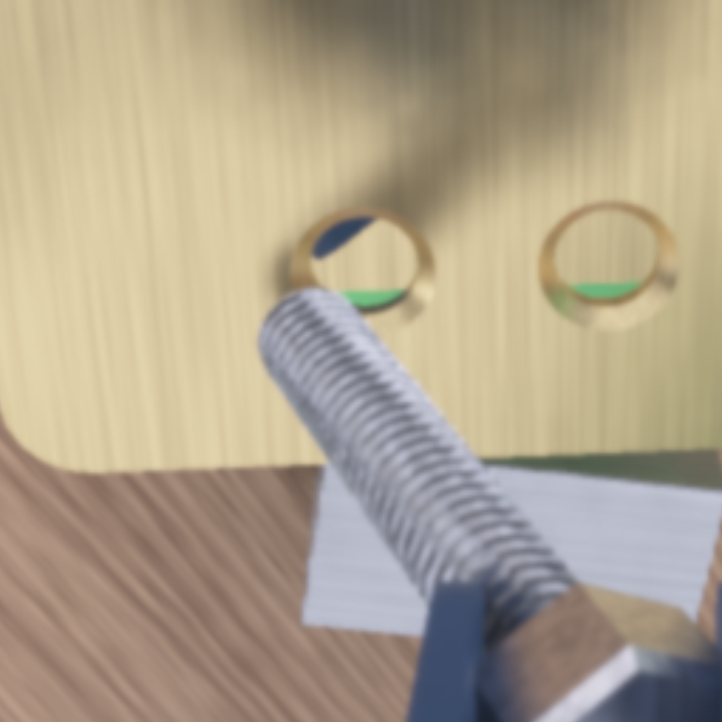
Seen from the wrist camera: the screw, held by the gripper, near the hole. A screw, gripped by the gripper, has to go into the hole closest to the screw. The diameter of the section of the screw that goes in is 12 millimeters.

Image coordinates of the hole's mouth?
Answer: [363, 273]
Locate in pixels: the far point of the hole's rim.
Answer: [358, 322]
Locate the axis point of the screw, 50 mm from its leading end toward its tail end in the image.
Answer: [484, 570]
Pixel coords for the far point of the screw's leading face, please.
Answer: [302, 379]
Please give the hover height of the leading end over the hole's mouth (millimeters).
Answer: 6.0 mm
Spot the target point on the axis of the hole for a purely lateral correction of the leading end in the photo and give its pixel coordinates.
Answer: [362, 296]
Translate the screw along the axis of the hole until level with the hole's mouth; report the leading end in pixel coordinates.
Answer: [309, 310]
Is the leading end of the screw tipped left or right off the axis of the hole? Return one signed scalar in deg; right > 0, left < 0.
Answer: -21
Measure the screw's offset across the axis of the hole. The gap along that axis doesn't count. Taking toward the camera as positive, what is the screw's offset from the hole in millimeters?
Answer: -5.2 mm
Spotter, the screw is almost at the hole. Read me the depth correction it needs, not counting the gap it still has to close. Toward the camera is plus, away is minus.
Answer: +5.2 mm
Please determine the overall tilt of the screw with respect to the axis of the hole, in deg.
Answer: 21°
